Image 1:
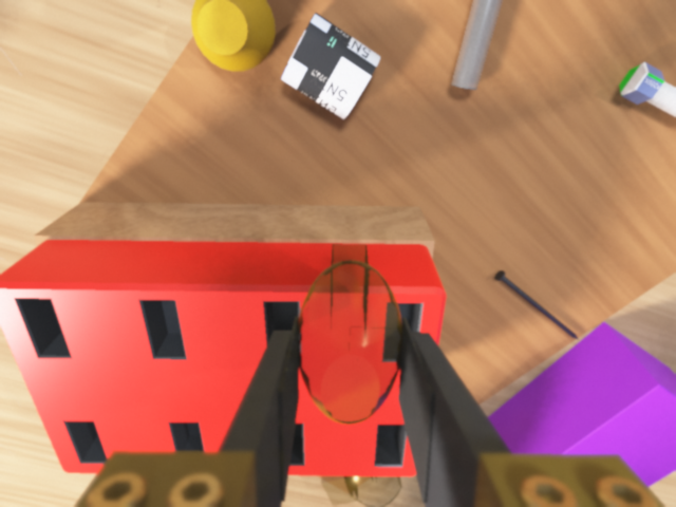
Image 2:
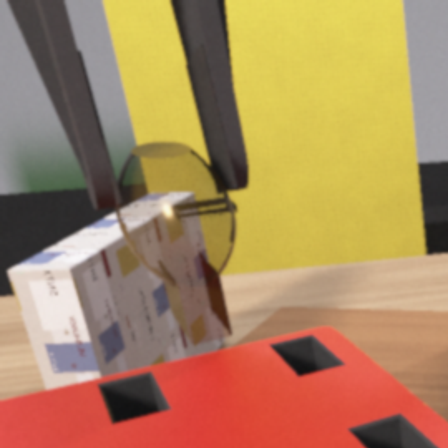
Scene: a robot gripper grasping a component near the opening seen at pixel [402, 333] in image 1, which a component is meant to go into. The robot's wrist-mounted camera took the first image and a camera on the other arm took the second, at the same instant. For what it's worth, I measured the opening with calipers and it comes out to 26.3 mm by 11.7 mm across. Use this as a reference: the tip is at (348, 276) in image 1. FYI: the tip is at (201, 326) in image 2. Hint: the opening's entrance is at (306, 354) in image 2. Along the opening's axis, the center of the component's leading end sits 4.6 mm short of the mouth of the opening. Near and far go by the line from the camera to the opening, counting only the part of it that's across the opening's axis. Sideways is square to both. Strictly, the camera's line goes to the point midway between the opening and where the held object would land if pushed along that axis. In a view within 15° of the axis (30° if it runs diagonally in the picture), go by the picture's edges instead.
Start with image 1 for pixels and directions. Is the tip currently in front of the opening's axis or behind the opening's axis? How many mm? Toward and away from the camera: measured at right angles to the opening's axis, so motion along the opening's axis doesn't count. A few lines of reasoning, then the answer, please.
Image 1: tip at (348, 276), opening at (402, 333)
Image 2: tip at (201, 326), opening at (306, 354)
Let g be the gap along the axis, d the offset away from image 1's camera, and s the offset to the right in image 1
s ≈ -15.9 mm
In image 1 it looks -21.4 mm out along the axis: 0.63 g + 0.77 d + 0.06 s = -21.4
In image 2 it looks 12.0 mm out along the axis: 0.93 g - 0.34 d + 0.15 s = 12.0
Solving: g = 4.4 mm, d = -30.2 mm
Final answer: 30.2 mm in front
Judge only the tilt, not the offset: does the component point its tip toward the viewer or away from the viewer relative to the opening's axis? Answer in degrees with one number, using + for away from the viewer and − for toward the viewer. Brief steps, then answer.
If it were straight, the component would be seen about 31° from end-on
It's seen about 34° from end-on
Its rear end leans 34 - 31 = 3° away from the viewer, so its tip points toward the viewer
Final answer: -3
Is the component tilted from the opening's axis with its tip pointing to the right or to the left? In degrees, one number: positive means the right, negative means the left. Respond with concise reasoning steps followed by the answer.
Tip at (348, 276)
30 mm back along its center line: (349, 337)
If it were straight, that would be at (350, 333)
The difference has a component of 2.0 px to the left
At about 3.67 px/mm, that's 2.0 / 3.67 = 0.5 mm
Its rear end leans asin(0.5 / 30) = 1° that way, so its tip points to the right
Final answer: 1
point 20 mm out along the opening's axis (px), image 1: (409, 371)
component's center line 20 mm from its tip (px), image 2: (186, 258)
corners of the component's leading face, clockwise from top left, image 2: (173, 316), (210, 308), (231, 336), (192, 345)
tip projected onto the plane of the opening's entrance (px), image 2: (205, 341)
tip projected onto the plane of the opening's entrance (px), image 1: (348, 269)
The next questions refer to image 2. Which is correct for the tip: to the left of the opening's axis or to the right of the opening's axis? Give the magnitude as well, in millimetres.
25.7 mm left
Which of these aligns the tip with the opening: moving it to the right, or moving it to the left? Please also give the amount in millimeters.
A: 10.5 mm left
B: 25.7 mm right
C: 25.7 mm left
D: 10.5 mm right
B
